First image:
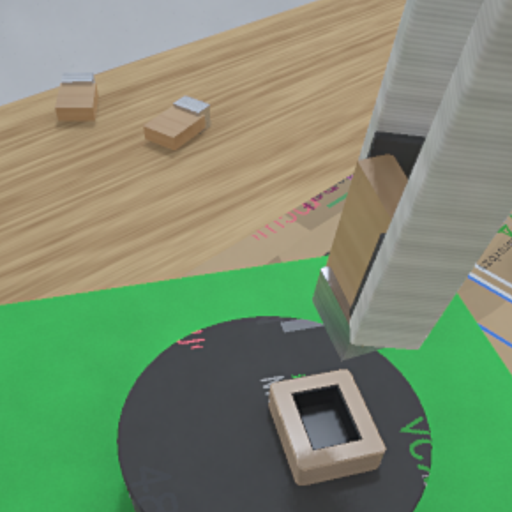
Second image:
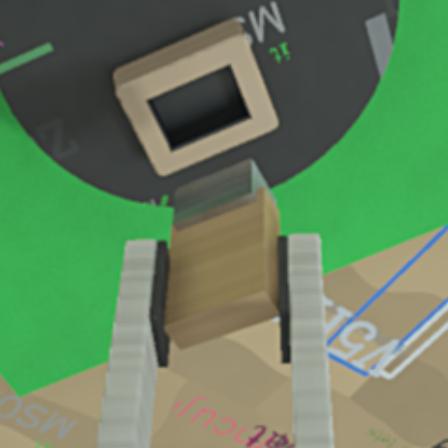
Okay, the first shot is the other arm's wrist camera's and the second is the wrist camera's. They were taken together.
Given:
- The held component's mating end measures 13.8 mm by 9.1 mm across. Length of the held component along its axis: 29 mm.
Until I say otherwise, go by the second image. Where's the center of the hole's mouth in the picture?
x=200, y=109
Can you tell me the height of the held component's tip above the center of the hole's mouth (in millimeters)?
27.9
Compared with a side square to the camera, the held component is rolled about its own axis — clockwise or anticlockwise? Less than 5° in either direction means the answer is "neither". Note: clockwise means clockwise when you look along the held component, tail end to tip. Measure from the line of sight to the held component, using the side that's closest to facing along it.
anticlockwise
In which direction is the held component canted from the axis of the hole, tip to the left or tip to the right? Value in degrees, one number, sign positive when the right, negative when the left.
12
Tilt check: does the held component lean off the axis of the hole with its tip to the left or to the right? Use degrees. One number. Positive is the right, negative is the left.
12
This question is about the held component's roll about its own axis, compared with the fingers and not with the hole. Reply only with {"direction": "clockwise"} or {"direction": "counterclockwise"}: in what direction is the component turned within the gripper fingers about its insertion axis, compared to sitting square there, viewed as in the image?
{"direction": "counterclockwise"}
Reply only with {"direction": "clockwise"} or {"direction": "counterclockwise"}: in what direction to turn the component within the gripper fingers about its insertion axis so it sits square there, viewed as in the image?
{"direction": "clockwise"}
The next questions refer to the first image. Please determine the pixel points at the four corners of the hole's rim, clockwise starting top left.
x=293, y=394, x=337, y=385, x=360, y=438, x=314, y=448
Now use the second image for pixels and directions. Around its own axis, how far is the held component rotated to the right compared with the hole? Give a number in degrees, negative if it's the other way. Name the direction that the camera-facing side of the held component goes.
-7
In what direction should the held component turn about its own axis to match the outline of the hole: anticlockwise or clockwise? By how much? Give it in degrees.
7° clockwise
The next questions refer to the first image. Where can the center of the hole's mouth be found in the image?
x=326, y=415
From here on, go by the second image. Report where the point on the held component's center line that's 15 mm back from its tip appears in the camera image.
x=223, y=253
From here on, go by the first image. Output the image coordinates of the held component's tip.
x=347, y=325
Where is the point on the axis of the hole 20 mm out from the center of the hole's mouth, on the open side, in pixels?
x=339, y=355
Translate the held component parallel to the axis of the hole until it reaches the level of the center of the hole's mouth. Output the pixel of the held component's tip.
x=327, y=415
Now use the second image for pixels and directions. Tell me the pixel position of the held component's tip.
x=226, y=193
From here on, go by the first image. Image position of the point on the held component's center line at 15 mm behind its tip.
x=370, y=271
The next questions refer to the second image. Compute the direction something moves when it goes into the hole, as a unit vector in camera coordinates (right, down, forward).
[-0.18, -0.67, 0.72]
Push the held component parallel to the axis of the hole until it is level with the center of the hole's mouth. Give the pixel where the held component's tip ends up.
x=201, y=111
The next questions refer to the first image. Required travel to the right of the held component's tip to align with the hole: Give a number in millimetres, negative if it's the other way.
-0.3
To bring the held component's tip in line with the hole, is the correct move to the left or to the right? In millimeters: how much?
0.3 mm left
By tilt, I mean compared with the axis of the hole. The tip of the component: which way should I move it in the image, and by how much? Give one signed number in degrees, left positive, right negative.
-6°
